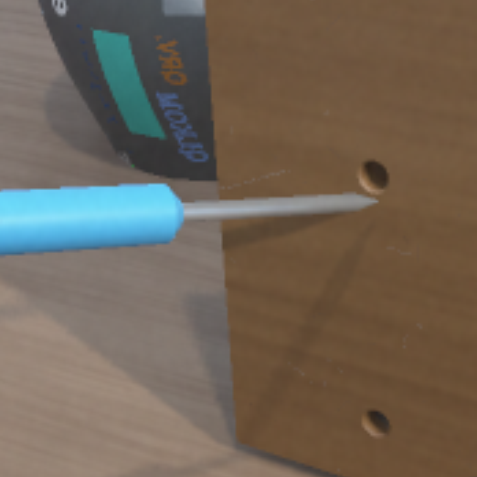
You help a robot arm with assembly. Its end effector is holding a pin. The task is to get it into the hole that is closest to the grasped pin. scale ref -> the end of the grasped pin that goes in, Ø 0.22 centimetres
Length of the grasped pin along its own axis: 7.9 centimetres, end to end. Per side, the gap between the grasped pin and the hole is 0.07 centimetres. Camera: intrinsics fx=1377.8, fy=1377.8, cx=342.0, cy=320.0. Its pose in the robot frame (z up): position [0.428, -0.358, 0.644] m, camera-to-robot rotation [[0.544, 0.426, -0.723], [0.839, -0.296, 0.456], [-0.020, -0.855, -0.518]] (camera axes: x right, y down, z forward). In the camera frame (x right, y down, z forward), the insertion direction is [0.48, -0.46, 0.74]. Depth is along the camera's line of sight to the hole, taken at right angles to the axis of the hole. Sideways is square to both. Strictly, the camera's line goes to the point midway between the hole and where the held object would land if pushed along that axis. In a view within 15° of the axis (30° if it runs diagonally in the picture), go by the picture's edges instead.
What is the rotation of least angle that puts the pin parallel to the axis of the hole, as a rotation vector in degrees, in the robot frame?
[11, 6, 29]
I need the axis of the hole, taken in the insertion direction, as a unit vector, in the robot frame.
[-0.47, 0.88, 0.00]
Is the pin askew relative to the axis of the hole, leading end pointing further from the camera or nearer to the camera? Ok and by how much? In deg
12° nearer
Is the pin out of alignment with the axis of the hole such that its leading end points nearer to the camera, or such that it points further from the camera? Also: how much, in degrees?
12° nearer
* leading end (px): (377, 201)
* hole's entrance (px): (373, 177)
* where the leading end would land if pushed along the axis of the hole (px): (381, 197)
